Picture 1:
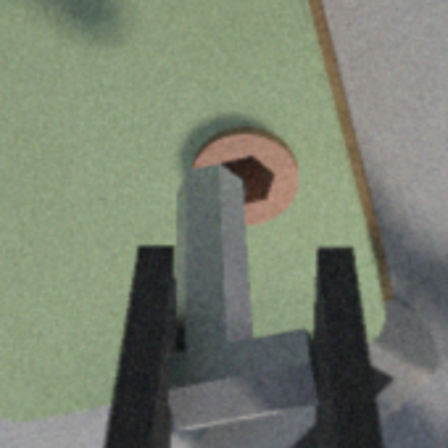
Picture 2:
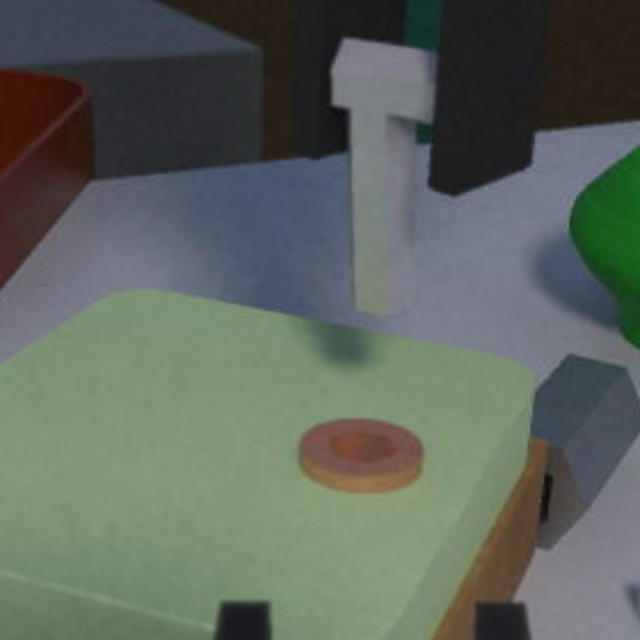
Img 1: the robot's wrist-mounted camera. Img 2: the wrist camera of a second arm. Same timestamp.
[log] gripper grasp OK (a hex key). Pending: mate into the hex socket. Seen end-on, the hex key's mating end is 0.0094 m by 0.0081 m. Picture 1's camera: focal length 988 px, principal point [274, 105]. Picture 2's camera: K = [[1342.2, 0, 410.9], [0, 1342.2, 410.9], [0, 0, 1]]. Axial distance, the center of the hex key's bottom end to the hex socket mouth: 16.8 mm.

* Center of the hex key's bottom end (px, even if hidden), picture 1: [209, 184]
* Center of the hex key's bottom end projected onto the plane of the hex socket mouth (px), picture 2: [375, 410]
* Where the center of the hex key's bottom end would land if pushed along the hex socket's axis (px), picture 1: [213, 125]
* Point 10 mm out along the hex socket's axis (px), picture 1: [244, 217]
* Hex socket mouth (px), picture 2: [362, 446]
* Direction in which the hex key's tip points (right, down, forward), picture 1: [-0.07, -0.64, 0.77]
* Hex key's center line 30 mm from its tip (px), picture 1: [215, 366]
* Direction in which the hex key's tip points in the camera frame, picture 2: [-0.01, 0.79, 0.61]
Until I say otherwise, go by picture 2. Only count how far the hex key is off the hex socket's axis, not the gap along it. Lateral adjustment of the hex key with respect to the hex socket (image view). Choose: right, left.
Left
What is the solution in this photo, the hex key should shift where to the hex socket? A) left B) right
A
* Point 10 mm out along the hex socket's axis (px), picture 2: [366, 380]
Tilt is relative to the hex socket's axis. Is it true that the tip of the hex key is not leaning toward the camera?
Yes
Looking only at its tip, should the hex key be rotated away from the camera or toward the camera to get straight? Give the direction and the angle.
Toward the camera, 11°
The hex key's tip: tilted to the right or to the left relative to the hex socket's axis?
Right
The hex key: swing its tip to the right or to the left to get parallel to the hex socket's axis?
Left
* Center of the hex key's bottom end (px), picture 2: [382, 301]
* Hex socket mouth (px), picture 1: [244, 181]
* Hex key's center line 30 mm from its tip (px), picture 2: [380, 99]
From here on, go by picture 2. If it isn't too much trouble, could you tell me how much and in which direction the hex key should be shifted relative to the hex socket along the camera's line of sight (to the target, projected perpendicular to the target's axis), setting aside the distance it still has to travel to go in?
11 mm toward the camera
